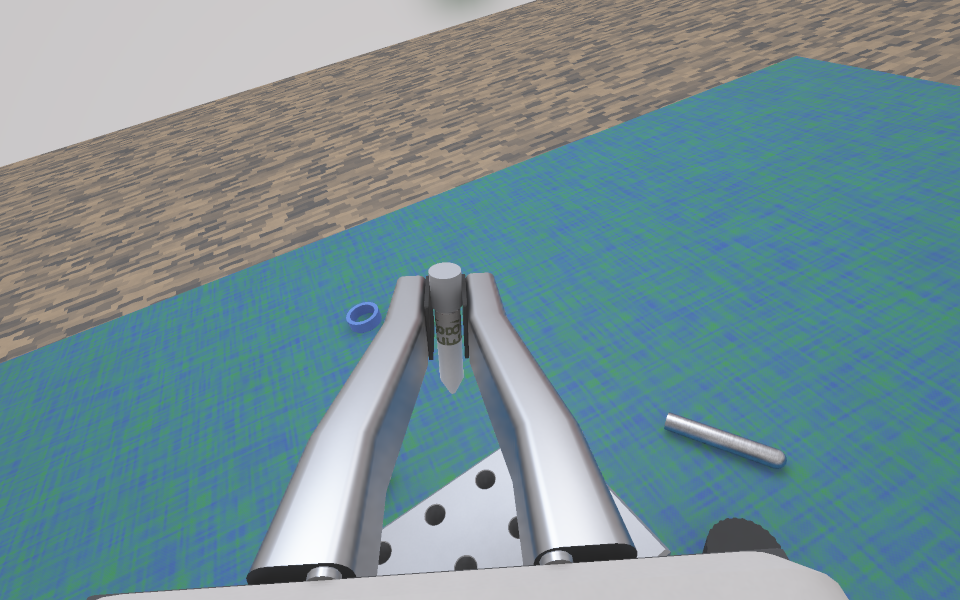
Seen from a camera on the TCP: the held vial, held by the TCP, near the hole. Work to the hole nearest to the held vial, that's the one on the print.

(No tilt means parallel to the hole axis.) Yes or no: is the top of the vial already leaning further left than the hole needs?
no

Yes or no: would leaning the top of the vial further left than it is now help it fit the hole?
yes

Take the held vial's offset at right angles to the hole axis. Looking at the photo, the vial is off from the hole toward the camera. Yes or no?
No

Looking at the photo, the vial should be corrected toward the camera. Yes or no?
Yes

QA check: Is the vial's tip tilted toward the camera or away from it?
The tip is tilted 4° toward the camera.

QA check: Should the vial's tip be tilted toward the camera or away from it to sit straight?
The tip should be tilted 4° away from the camera.
